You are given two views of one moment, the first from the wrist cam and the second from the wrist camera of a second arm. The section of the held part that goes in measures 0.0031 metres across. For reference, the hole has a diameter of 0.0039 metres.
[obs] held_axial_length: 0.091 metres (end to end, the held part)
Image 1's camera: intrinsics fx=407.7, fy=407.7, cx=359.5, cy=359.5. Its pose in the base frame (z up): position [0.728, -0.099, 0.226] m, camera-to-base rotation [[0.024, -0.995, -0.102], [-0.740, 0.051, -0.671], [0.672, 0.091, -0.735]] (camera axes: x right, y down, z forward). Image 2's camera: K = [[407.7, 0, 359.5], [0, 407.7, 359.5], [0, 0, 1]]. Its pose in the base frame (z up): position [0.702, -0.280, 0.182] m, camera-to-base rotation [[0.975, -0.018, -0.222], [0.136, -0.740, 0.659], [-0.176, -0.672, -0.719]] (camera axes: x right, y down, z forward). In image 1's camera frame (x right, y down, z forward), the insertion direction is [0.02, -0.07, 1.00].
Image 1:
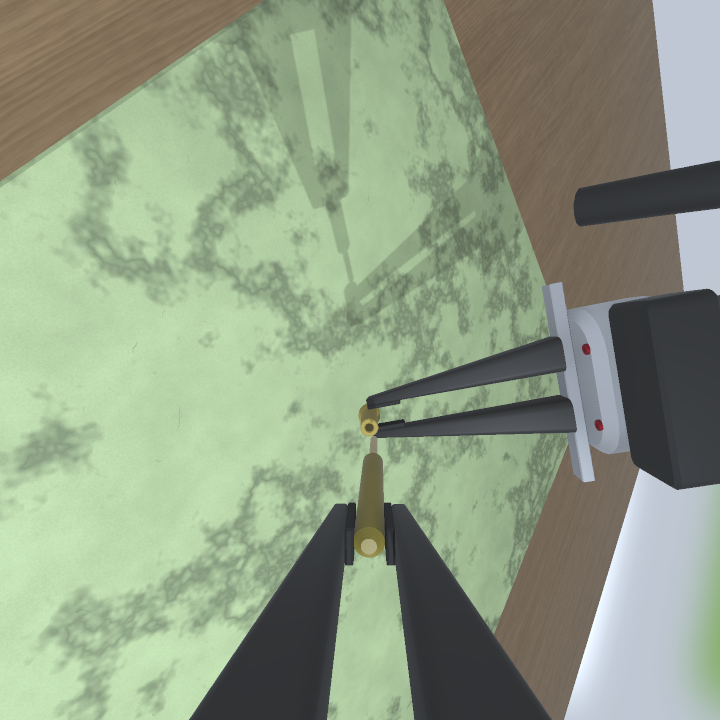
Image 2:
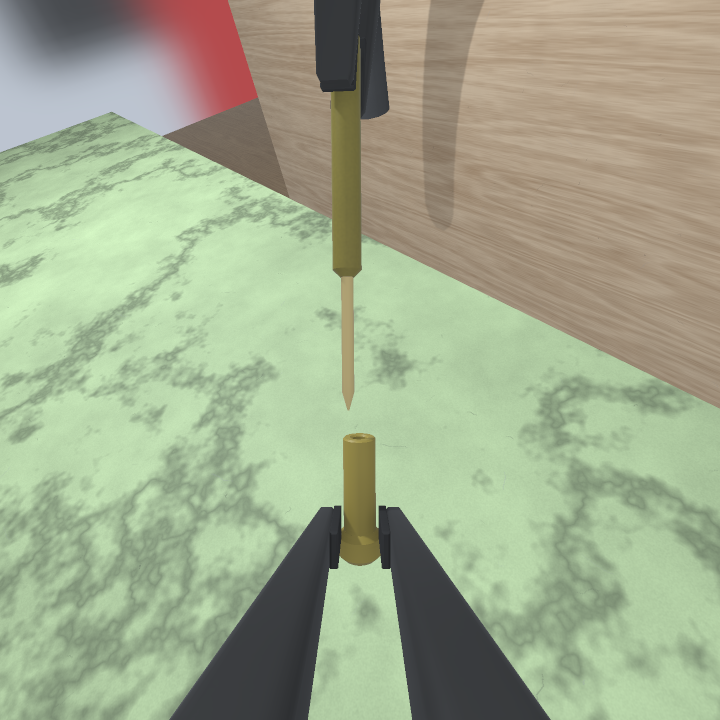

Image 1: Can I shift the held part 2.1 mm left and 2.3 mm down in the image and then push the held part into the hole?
Not yet. That move goes the wrong way. Move the held part 2.1 mm left and 2.3 mm up in the image. Then guide it straight in.
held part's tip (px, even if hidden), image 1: (374, 436)
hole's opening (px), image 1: (369, 427)
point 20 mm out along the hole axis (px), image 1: (369, 439)
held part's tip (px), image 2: (348, 410)
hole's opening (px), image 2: (359, 436)
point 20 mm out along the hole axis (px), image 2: (358, 358)
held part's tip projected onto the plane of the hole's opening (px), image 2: (348, 438)
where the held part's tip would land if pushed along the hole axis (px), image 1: (373, 432)
